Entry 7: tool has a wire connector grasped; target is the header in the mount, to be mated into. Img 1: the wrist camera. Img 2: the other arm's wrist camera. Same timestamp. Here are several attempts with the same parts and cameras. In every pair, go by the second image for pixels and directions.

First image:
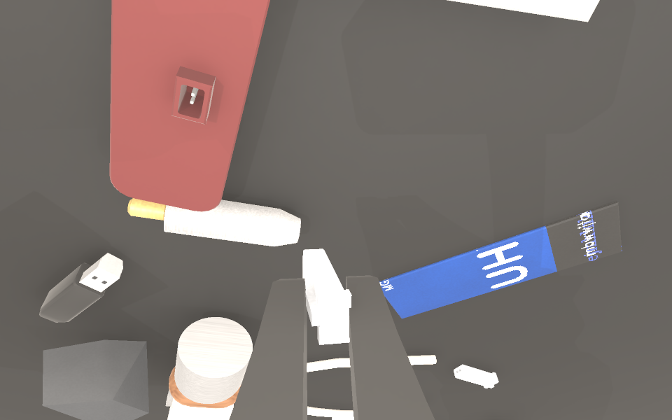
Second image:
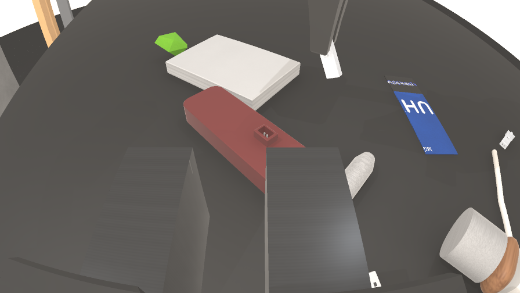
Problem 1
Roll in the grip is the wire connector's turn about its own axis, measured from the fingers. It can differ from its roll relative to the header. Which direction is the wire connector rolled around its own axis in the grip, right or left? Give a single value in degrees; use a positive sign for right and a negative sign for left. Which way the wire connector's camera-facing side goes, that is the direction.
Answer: -4

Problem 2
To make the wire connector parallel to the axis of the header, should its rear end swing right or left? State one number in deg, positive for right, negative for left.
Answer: 24

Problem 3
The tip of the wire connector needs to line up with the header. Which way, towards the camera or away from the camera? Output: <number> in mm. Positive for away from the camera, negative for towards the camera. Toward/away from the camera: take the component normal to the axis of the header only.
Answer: -18

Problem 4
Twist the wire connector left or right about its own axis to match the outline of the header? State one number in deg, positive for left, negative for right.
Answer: 14

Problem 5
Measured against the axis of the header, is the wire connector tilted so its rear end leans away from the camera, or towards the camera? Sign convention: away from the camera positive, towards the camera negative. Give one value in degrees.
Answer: 18

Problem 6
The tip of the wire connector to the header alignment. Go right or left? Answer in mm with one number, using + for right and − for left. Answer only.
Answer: -30

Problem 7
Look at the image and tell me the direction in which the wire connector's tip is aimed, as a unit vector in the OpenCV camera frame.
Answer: [0.33, 0.85, 0.40]

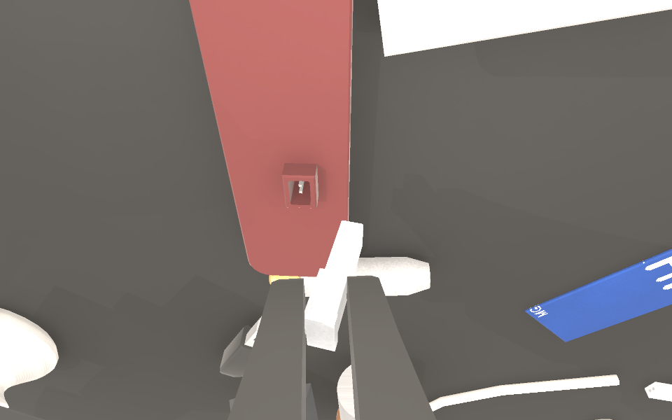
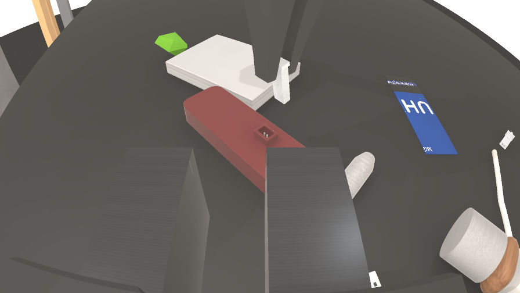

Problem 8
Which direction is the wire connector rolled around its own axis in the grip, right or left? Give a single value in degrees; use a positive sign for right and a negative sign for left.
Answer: 0

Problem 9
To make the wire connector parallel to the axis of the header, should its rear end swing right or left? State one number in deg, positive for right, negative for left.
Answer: 8

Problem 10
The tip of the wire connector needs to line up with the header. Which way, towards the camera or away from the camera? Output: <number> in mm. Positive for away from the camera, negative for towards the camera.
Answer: -10

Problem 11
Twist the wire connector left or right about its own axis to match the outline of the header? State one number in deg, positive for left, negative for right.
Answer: 0

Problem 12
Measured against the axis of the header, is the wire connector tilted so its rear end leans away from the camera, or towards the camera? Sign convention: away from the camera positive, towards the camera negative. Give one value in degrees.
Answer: -9

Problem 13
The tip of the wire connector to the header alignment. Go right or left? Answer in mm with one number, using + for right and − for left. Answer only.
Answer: -7

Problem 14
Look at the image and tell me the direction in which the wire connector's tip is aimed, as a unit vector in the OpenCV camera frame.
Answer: [0.13, 0.56, 0.82]

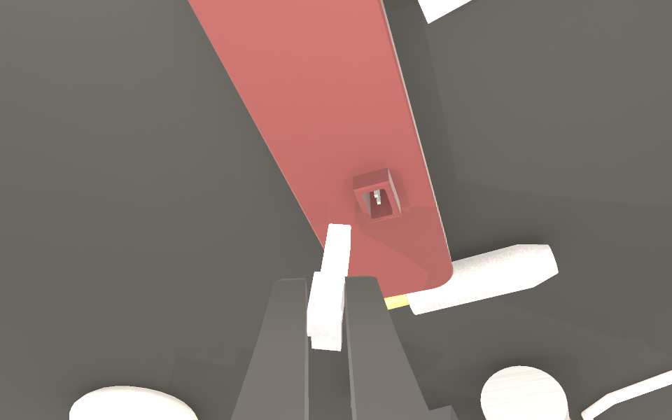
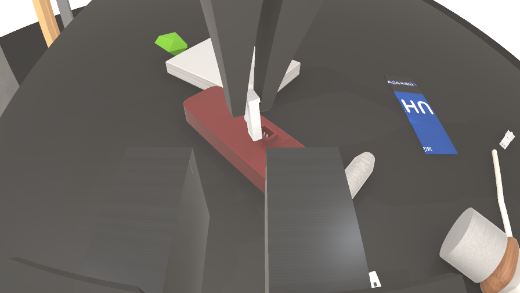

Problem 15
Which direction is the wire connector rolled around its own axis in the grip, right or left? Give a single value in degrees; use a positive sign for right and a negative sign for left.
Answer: 0

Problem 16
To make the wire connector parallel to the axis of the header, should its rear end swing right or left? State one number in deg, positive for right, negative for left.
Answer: 5

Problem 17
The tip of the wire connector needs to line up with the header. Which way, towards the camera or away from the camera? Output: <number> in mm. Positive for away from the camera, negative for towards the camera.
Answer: 8

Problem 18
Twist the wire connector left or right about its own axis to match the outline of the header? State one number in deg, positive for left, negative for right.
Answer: -19

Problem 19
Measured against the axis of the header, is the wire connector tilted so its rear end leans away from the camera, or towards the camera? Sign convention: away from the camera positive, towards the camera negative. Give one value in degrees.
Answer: 0

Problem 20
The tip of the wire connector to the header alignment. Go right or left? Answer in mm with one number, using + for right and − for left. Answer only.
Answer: 5

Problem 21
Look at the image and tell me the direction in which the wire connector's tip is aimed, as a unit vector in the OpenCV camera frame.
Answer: [0.08, 0.68, 0.73]

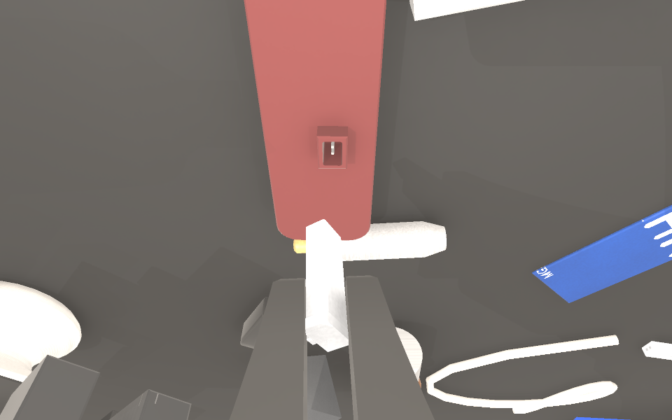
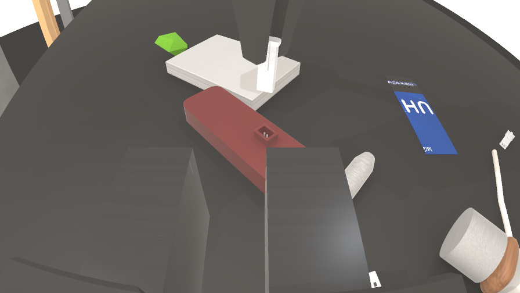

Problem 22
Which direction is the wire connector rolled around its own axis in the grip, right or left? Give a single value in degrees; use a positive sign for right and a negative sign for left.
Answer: 30

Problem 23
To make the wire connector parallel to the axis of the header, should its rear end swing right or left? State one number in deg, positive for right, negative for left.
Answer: -2

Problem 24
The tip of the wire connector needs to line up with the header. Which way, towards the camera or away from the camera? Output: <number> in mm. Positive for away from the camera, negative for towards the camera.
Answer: 1

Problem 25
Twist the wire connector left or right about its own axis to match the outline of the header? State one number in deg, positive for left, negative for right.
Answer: 30

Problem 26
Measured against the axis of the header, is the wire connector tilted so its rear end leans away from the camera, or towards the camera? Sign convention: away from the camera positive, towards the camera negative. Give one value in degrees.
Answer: 3

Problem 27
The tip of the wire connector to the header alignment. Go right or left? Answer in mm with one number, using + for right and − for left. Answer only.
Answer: 1

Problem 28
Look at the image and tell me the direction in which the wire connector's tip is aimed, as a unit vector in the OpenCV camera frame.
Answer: [-0.06, 0.71, 0.70]
